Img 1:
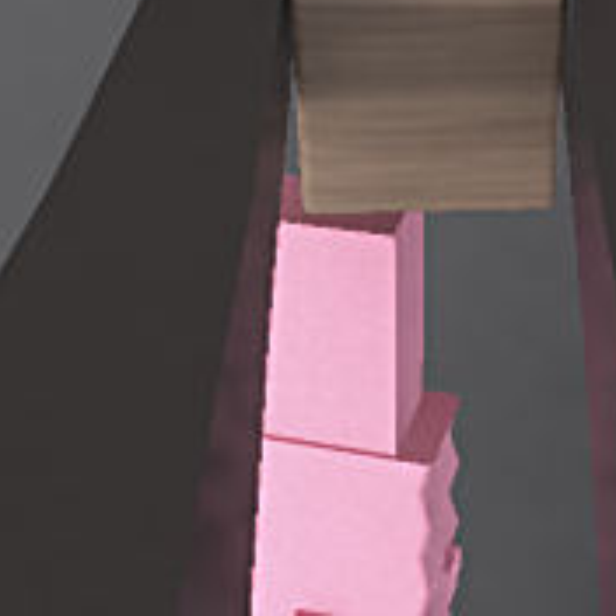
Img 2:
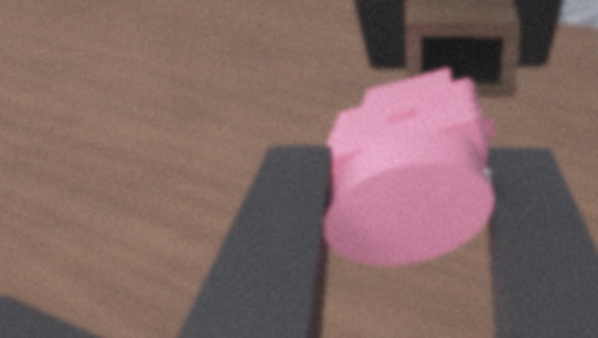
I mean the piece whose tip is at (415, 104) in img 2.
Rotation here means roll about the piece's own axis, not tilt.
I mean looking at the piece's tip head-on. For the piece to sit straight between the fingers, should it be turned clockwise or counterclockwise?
counterclockwise

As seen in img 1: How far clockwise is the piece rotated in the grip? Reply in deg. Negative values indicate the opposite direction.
+16

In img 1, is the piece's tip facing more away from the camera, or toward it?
toward

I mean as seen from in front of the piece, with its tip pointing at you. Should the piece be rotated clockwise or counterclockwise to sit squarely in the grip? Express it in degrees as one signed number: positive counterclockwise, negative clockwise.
+16
